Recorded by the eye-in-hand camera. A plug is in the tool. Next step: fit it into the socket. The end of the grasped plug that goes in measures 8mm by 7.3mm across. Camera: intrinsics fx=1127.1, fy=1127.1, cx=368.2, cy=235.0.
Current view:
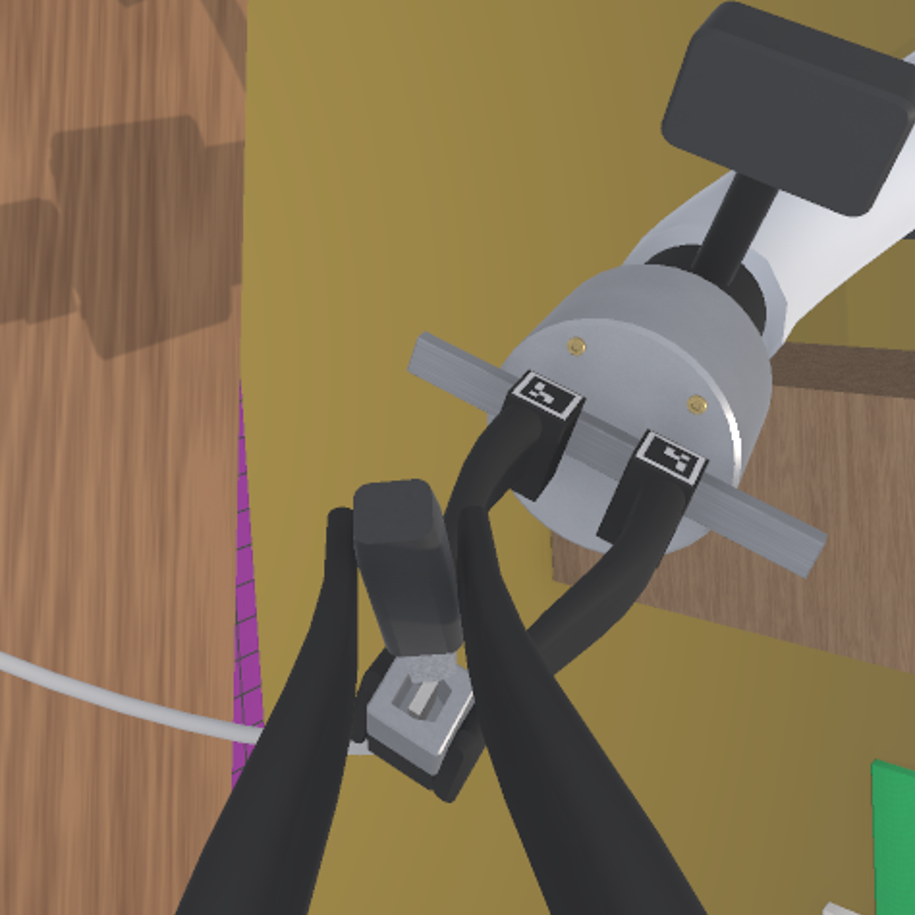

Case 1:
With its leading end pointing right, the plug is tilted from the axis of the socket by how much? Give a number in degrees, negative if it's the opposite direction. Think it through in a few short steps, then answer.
Leading end at [434, 658]
30 mm back along its center line: [408, 566]
If it were straight, that would be at [442, 587]
The difference has a component of 36.9 px left
At about 7.06 px/mm, that's 36.9 / 7.06 = 5.2 mm
Its rear end leans asin(5.2 / 30) = 10° that way, so its leading end points right
Final answer: +10

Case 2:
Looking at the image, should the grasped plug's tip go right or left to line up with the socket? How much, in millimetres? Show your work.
Leading end at [434, 658], socket at [423, 693]
Gap along the axis ≈ 13.1 mm
Pushed straight in, it lands at [430, 683]
Its miss has a component of 6.2 px right
Scale that way ≈ 5.9 px/mm
Offset = 6.2 / 5.9 = 1.1 mm
Final answer: Left, 1.1 mm

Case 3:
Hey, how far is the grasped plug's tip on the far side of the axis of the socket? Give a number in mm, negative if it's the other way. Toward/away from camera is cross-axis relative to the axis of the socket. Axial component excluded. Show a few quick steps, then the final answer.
Leading end at [434, 658], socket at [423, 693]
Gap along the axis ≈ 13.1 mm
Pushed straight in, it lands at [430, 683]
Its miss has a component of 11.2 px away from the camera
Scale that way ≈ 6.02 px/mm
Offset = 11.2 / 6.02 = 1.9 mm
Final answer: +1.9

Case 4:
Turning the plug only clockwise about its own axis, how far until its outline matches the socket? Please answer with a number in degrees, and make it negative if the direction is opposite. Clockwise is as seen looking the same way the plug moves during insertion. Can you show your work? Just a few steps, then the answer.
Across its leading end, its midline runs from [411, 659] to [456, 656]
Matched to the socket, that would run from [414, 647] to [453, 668]
So it's rolled about 32° counterclockwise
Final answer: +32

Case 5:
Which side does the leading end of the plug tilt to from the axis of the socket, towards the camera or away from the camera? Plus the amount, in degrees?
Towards, 5 degrees

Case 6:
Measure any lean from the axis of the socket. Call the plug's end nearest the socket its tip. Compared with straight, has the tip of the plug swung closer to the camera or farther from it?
closer
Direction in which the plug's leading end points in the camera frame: [0.16, 0.70, 0.70]
